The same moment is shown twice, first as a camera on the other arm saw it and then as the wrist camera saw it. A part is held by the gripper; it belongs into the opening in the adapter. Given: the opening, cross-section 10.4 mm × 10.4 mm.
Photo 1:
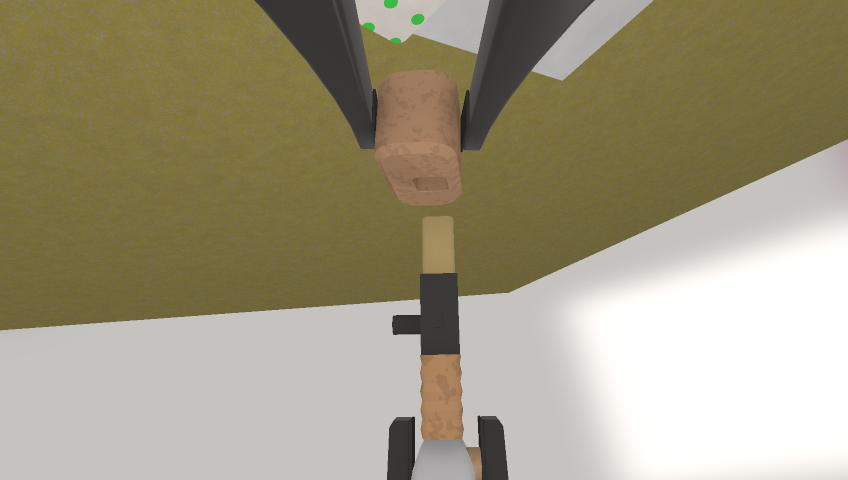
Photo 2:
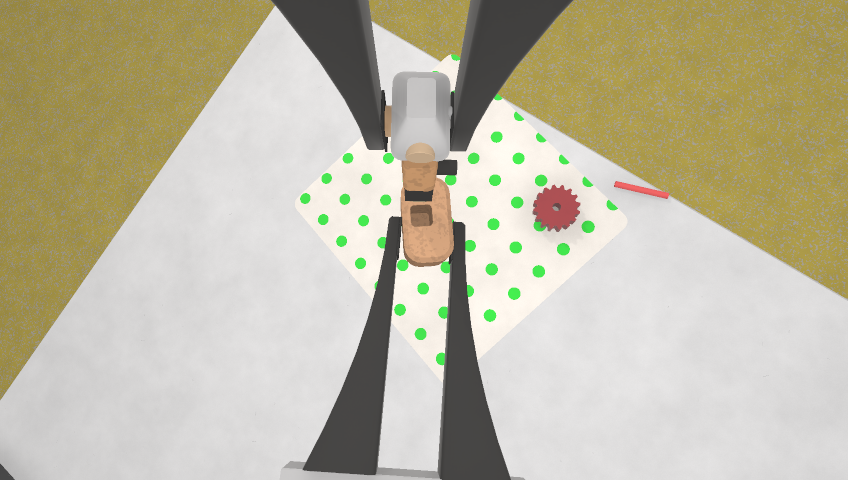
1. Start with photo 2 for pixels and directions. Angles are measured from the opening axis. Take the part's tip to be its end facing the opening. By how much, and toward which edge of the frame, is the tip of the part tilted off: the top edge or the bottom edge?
2° toward the bottom edge
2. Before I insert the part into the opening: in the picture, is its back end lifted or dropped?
Lifted
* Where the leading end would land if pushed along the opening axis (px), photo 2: (417, 196)
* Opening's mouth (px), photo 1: (430, 184)
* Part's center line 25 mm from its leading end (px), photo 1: (439, 296)
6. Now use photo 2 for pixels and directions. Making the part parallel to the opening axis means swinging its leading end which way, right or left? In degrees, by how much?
2° left
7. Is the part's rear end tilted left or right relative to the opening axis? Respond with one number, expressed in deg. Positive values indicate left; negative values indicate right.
2
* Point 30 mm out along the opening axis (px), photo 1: (428, 277)
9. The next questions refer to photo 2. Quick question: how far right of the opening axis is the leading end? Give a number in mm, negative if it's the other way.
-2
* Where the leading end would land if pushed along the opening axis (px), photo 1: (438, 196)
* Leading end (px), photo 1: (437, 220)
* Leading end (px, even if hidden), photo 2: (418, 191)
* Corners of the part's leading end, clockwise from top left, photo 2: (408, 181), (428, 181), (428, 201), (407, 201)
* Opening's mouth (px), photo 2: (421, 215)
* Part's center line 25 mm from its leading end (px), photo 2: (418, 174)
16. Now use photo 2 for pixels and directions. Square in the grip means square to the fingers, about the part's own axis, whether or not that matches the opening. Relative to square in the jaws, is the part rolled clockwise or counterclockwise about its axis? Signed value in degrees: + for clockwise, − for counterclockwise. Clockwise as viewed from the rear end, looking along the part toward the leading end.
0
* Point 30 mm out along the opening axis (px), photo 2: (425, 201)
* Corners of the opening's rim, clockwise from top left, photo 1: (411, 178), (445, 176), (448, 190), (417, 191)
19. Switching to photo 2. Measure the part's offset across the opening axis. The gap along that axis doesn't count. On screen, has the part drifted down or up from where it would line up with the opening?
Up
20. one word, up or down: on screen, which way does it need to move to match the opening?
down
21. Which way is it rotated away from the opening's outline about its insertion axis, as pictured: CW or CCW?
CW
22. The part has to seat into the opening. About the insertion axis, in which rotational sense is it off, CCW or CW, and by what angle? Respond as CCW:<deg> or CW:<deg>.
CW:5
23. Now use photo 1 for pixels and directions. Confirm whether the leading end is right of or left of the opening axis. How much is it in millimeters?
2 mm right
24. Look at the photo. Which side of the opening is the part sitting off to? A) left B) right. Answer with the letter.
B
